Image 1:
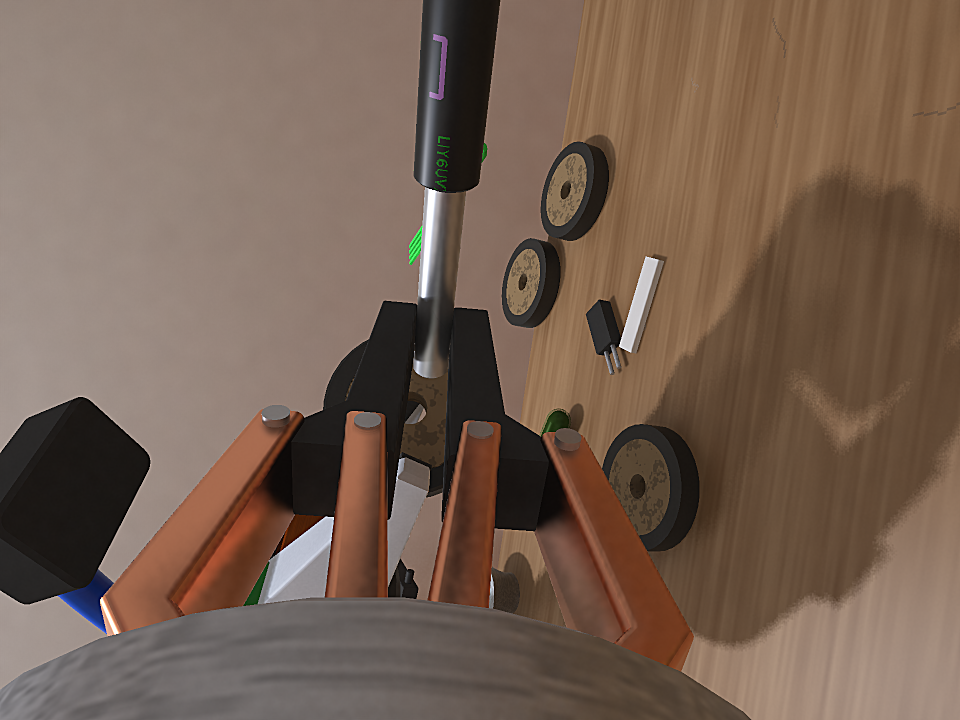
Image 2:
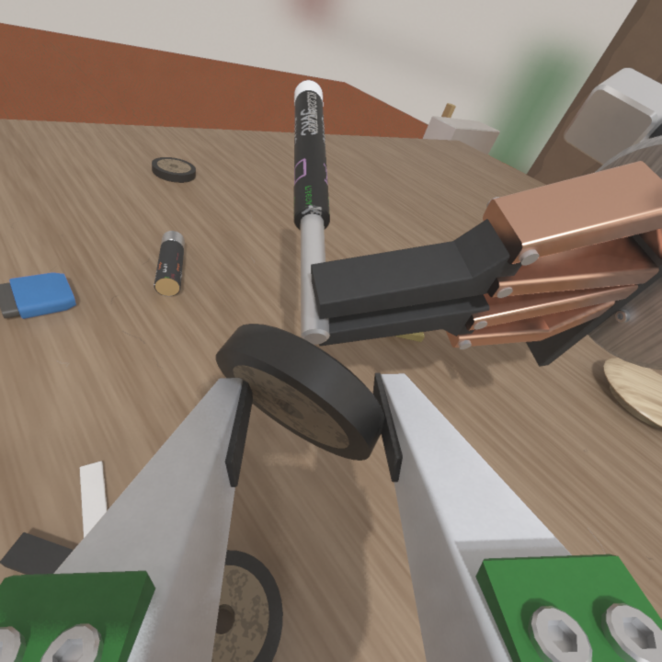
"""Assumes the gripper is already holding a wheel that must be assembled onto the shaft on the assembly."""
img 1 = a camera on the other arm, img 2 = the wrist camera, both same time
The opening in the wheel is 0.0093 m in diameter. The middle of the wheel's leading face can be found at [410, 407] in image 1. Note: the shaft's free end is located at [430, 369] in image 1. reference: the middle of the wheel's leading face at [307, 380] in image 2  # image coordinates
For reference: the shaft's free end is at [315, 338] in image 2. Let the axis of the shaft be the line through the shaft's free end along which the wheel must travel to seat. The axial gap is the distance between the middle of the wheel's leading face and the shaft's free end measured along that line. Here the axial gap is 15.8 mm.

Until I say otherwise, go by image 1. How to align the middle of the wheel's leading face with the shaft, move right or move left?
right
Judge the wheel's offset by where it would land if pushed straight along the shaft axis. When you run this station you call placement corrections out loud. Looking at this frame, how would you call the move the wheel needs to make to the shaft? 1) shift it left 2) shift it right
2
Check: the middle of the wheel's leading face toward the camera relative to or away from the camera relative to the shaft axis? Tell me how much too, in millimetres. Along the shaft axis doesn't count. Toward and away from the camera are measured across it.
away, 3 mm
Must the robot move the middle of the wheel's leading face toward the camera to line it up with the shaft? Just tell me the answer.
yes
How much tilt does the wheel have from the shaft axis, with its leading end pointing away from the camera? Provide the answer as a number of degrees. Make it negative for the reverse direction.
-32.6
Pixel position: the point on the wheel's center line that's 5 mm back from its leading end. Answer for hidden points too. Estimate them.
[410, 412]
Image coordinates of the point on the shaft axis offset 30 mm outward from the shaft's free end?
[423, 452]
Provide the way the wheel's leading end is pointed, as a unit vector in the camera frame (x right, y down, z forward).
[0.10, -0.34, -0.94]
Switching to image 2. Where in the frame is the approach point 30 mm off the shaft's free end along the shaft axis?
[318, 437]
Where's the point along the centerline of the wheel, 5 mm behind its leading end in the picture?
[297, 395]
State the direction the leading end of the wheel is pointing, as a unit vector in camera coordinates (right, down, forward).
[0.51, -0.73, 0.45]
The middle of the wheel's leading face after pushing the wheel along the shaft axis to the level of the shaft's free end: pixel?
[306, 331]
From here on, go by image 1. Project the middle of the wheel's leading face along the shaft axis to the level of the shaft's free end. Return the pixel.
[413, 362]
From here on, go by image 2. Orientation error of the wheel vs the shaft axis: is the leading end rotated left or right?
right
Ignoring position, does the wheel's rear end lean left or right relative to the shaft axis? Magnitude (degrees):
left, 32.6°
